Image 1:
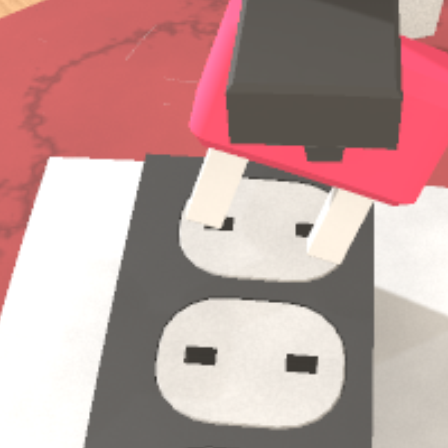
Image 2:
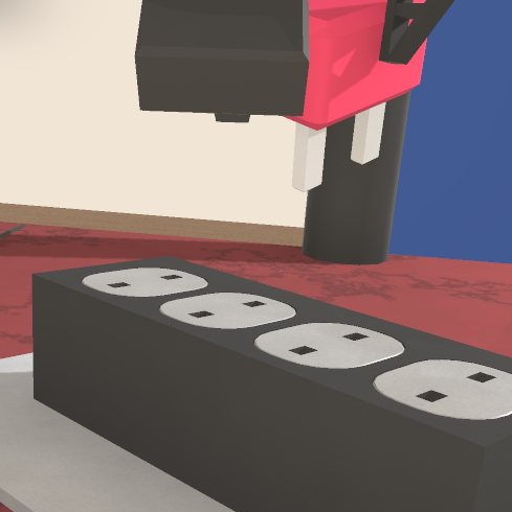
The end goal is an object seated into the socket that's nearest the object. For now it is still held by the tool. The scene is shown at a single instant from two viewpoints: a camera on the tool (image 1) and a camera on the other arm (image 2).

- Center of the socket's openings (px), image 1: (251, 359)
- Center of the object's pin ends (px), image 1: (263, 236)
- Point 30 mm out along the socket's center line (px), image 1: (255, 272)
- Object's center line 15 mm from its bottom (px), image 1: (293, 169)
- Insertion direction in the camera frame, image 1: [-0.09, 0.49, 0.87]
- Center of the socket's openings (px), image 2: (330, 343)
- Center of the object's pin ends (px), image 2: (336, 172)
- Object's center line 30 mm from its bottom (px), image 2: (348, 51)
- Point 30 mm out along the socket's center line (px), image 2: (343, 231)
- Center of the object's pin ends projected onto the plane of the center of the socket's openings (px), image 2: (317, 340)
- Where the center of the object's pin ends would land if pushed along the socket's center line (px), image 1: (255, 373)

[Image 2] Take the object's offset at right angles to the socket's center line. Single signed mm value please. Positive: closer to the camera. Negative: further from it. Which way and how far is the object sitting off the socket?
-1.1

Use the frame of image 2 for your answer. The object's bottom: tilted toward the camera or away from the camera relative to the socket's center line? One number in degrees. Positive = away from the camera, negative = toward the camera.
20

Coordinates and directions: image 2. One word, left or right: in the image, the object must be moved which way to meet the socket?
right
